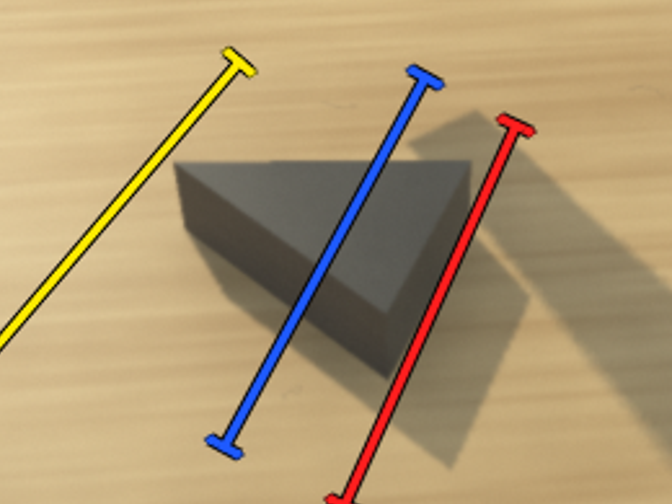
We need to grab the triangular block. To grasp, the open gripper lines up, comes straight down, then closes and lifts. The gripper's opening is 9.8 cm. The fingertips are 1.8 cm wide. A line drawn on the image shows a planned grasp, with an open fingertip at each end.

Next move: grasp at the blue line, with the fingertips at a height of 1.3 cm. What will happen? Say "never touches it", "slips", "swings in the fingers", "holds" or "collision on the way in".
holds
